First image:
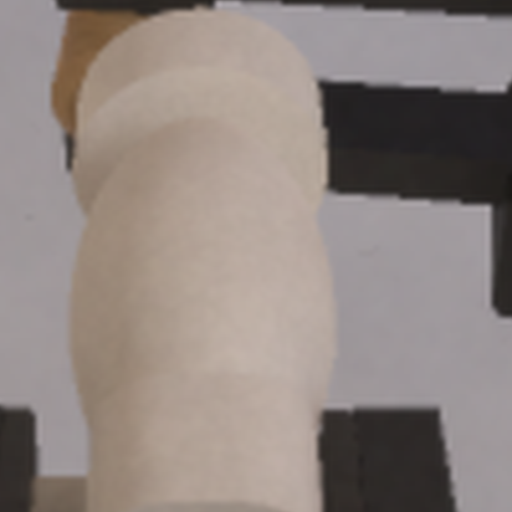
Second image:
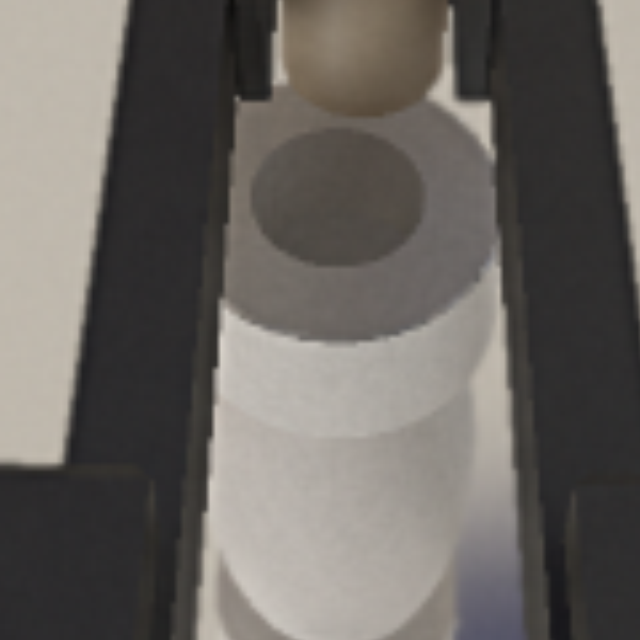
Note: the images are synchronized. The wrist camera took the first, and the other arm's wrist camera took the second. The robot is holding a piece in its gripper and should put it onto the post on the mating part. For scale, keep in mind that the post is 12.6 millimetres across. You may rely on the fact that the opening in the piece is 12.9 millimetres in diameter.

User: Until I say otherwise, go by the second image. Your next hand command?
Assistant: Tilt the piece's rear end 3.4 degrees to the far side, pivoting on its leading end. Shift the piece 2 mm right and 10 mm to the far side. Then slide it straight on.
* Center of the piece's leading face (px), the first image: x=198, y=113
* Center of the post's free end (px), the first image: x=107, y=112
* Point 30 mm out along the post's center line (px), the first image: x=75, y=302
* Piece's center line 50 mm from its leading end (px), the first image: x=203, y=478
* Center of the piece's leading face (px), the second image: x=337, y=194
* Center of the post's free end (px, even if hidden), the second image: x=363, y=70
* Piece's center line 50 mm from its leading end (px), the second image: x=336, y=578
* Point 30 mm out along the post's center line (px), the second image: x=362, y=303
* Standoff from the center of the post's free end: 3 mm
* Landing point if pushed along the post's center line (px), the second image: x=337, y=172
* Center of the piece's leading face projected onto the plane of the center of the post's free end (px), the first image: x=200, y=99
